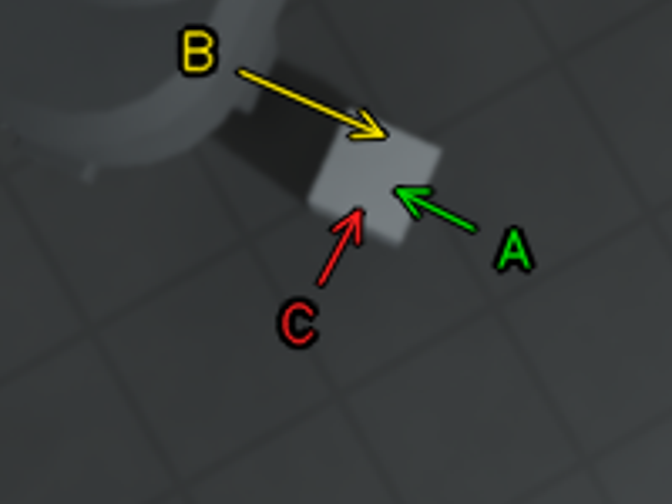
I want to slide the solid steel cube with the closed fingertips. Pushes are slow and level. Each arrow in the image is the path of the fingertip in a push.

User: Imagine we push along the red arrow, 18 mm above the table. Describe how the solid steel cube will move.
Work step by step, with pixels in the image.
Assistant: The push goes from (320, 283) to (358, 212).
In the image, it goes mostly up.
The center of mass is at (374, 181).
The push's line passes through the center of mass.
Pushing up, through the center of mass, slides it with almost no turn.
Answer: It slides along with almost no turn.
